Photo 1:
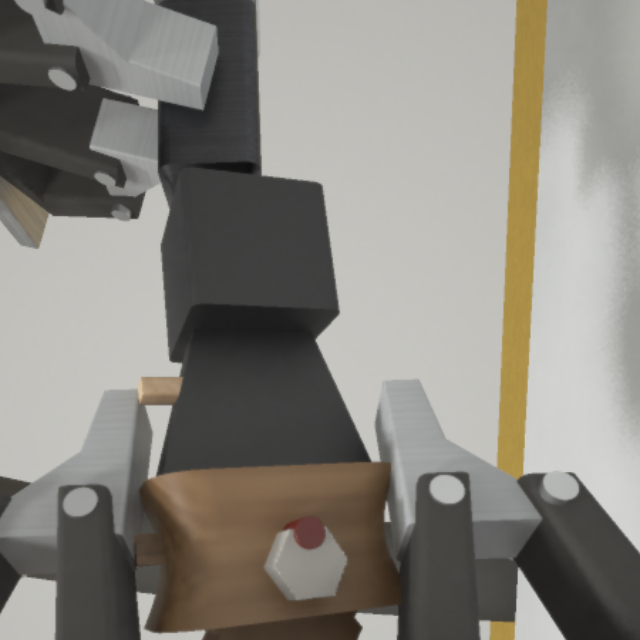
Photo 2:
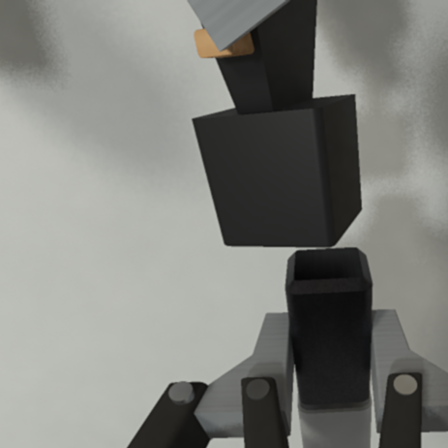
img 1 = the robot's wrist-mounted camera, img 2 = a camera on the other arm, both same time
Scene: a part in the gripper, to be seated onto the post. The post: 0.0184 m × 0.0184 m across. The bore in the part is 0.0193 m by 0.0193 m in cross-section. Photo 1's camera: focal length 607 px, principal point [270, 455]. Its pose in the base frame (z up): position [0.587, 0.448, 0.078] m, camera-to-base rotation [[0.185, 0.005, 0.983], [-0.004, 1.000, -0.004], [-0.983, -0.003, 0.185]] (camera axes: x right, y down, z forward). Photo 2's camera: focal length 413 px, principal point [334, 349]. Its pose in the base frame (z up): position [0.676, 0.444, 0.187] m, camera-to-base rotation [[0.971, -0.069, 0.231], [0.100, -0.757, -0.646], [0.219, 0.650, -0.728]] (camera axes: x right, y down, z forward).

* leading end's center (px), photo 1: [236, 217]
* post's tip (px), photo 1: [213, 202]
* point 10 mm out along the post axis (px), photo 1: [214, 253]
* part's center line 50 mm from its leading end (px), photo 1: [266, 498]
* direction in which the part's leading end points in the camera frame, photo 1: [-0.10, -0.98, 0.20]
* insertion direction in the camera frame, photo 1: [-0.03, -0.99, 0.14]
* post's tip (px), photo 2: [327, 262]
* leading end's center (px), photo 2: [297, 226]
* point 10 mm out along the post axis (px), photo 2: [325, 217]
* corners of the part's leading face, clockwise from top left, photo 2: [221, 246], [269, 210], [363, 208], [334, 248]
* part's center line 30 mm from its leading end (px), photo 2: [271, 57]
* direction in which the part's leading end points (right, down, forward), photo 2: [0.10, 0.82, 0.57]
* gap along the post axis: 7 mm
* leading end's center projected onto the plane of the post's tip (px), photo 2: [299, 254]
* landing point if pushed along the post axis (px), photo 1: [236, 182]
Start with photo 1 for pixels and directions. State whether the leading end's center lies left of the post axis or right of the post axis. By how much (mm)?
right, 4 mm
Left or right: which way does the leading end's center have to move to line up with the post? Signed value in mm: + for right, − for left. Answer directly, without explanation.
-4
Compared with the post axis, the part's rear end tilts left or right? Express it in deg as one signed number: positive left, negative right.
-4
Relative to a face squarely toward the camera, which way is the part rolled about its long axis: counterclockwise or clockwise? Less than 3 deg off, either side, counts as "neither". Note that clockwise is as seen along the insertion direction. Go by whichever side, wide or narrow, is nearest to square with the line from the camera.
clockwise
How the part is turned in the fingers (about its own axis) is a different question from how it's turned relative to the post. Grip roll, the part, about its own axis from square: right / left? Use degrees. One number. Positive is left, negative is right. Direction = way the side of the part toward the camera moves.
-19
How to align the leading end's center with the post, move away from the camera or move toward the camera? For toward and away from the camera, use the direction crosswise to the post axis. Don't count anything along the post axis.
away
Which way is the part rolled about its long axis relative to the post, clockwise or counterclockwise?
clockwise
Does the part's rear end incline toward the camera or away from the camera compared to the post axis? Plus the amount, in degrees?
toward, 4 deg
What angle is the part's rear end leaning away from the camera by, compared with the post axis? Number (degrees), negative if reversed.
-4
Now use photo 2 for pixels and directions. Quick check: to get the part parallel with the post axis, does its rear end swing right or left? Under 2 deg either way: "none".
right
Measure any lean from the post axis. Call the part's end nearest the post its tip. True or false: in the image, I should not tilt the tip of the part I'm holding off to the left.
False
